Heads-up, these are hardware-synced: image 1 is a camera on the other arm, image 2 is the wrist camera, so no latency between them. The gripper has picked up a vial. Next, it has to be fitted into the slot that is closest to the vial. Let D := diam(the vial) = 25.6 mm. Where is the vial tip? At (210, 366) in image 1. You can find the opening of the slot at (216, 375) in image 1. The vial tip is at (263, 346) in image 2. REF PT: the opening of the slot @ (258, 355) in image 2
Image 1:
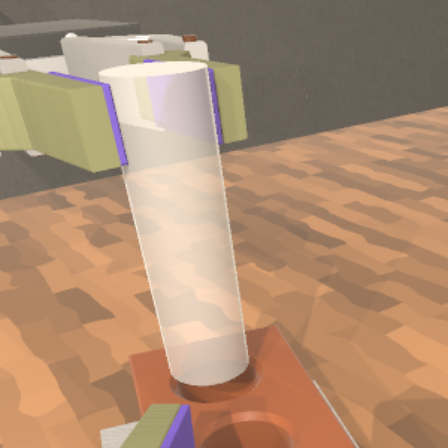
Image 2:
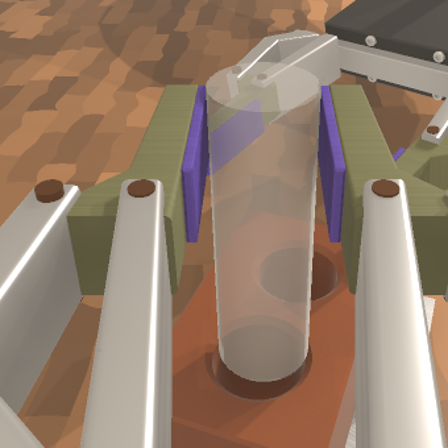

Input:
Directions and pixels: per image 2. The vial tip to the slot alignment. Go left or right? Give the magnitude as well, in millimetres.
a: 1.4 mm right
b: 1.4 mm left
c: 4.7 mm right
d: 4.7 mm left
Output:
b
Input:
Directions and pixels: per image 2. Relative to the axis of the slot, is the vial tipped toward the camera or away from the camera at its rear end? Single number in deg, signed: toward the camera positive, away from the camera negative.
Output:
0
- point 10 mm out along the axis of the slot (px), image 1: (211, 349)
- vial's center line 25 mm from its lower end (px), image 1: (196, 295)
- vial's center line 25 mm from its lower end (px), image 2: (263, 281)
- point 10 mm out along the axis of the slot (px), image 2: (258, 330)
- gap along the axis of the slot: 4.0 mm
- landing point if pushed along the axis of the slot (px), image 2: (263, 356)
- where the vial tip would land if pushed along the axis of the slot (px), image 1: (212, 376)
